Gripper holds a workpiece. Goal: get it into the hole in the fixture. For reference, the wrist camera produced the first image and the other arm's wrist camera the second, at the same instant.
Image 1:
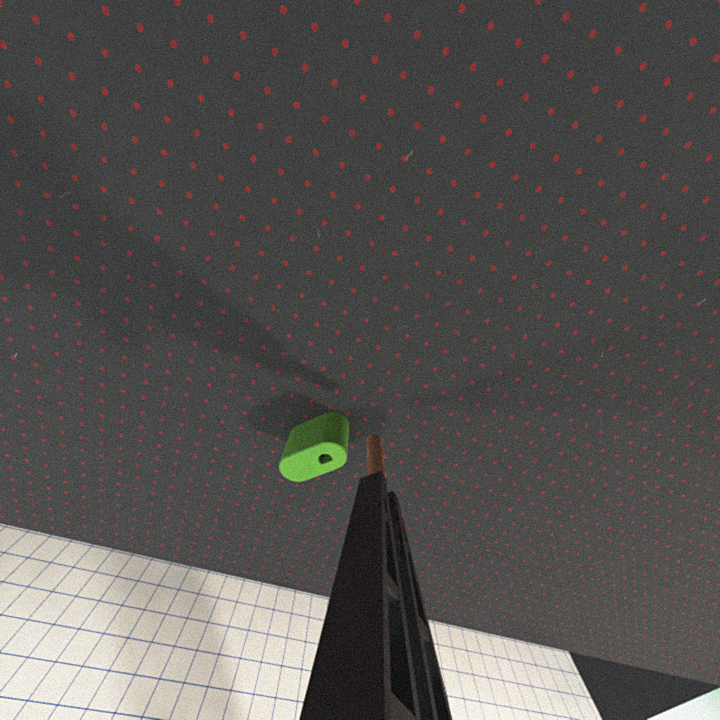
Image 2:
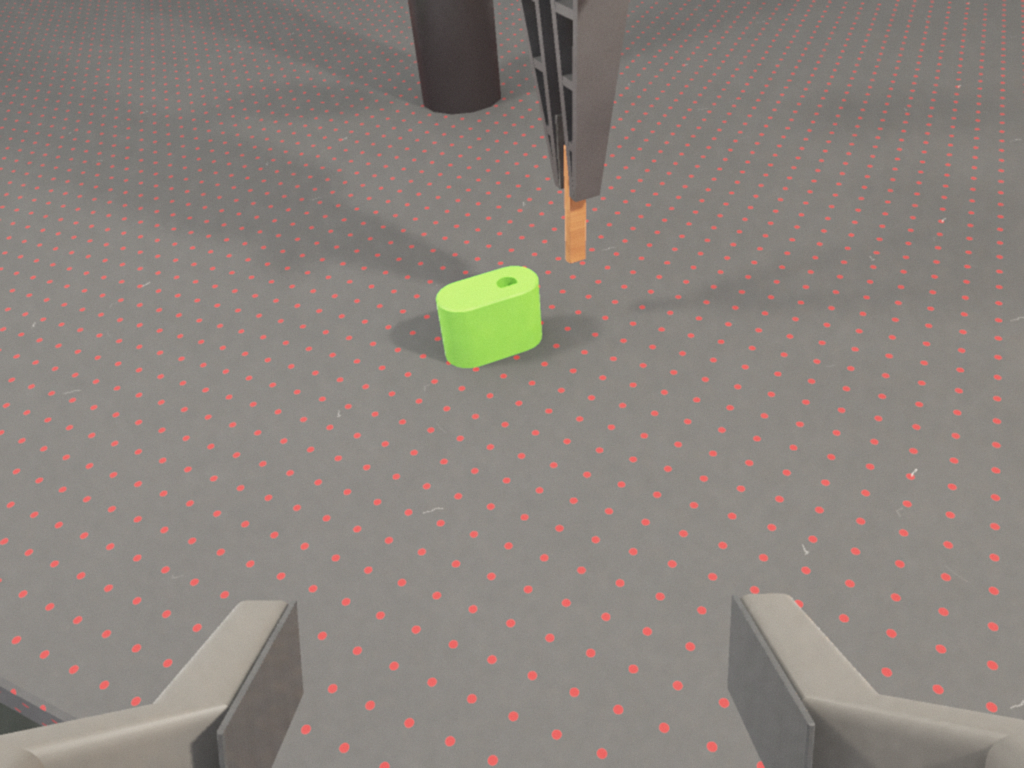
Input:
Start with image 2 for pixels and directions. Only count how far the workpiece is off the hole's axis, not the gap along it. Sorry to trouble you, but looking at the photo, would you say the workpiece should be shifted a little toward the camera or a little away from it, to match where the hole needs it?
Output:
toward

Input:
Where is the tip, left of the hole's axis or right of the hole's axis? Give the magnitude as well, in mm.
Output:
31 mm right

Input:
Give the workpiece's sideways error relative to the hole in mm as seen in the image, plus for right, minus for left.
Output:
+31 mm

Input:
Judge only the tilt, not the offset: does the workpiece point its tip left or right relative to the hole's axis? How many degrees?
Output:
1 degree left
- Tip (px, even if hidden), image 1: [373, 439]
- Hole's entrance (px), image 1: [325, 459]
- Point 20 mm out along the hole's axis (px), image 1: [321, 485]
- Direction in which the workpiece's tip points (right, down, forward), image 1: [-0.01, -0.45, 0.89]
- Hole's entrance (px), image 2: [506, 282]
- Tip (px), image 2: [575, 259]
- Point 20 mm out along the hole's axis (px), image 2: [503, 243]
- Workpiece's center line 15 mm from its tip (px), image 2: [575, 230]
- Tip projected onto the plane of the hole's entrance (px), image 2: [575, 259]
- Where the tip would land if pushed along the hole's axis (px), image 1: [373, 438]
